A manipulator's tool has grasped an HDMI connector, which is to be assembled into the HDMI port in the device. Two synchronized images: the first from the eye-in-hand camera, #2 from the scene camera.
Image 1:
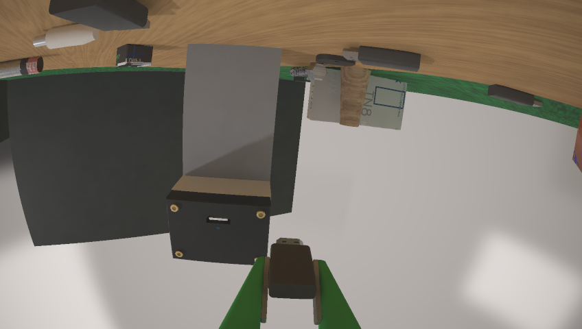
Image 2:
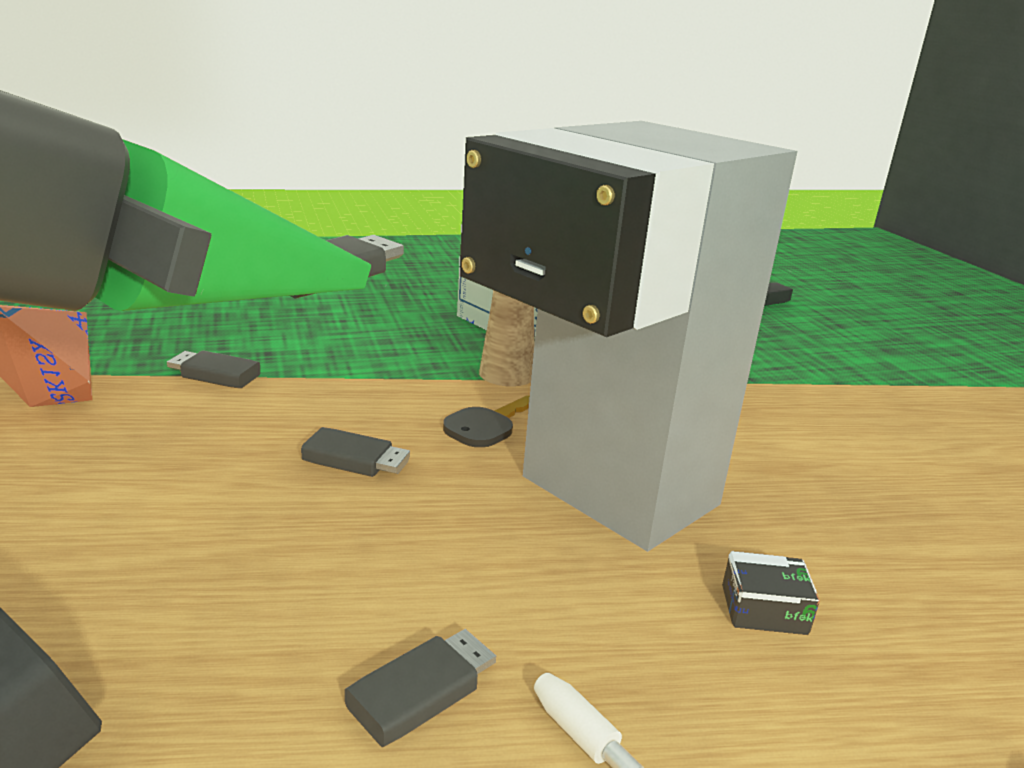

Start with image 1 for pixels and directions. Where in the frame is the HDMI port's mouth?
[218, 219]
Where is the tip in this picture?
[289, 241]
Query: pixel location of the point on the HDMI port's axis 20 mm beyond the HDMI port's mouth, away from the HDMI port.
[212, 237]
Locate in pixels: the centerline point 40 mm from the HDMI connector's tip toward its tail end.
[292, 290]
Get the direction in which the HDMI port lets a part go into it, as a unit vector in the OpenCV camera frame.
[-0.10, -0.28, 0.95]
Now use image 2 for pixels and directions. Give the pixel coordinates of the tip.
[389, 246]
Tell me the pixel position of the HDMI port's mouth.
[527, 268]
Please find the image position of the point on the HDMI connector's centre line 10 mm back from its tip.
[363, 253]
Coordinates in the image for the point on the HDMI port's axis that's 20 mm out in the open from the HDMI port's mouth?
[477, 280]
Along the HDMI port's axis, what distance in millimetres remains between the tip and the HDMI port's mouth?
20.6 mm
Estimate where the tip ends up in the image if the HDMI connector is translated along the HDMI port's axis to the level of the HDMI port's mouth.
[440, 237]
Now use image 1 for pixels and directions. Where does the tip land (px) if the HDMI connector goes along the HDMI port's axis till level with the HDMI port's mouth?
[286, 222]
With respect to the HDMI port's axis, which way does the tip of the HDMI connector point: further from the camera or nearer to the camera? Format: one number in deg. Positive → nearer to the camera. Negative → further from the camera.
-3
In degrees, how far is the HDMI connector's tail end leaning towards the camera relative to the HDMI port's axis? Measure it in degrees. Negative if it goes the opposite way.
3
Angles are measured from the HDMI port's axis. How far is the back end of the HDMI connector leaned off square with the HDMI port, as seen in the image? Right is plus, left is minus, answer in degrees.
-4°
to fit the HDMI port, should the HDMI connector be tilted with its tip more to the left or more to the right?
left
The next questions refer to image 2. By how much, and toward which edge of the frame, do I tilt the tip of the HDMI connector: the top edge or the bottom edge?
4° toward the bottom edge
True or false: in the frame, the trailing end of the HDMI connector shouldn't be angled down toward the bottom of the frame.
True
